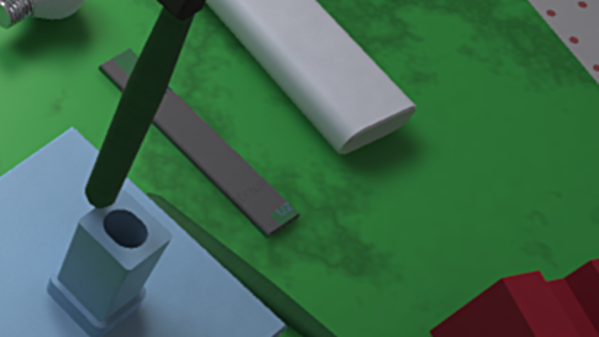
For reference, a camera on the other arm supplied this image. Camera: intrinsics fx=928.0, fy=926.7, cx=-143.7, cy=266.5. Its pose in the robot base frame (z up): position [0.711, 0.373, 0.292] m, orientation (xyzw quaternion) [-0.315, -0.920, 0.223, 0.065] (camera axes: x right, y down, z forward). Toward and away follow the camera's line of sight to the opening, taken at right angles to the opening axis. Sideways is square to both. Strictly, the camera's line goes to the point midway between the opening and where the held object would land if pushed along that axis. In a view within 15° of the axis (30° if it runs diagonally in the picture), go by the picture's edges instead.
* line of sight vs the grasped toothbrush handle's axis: 33°
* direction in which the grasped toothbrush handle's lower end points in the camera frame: [0.01, 0.45, 0.89]
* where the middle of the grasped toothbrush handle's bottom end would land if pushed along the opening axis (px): (95, 204)
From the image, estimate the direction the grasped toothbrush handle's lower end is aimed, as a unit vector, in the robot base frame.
[0.00, -0.01, -1.00]
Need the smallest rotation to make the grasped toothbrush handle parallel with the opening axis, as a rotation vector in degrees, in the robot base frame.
[0, 0, 0]
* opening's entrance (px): (125, 228)
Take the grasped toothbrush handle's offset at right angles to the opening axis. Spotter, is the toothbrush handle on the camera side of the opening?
No
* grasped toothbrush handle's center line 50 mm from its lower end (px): (143, 93)
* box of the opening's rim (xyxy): [103, 209, 147, 248]
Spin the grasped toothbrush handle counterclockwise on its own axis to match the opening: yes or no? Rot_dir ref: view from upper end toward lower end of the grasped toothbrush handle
no
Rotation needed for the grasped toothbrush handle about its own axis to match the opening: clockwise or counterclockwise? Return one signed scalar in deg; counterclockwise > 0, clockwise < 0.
-15
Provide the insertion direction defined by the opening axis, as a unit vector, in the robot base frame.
[0.00, 0.00, -1.00]
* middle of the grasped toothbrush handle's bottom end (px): (97, 201)
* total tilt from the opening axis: 0°
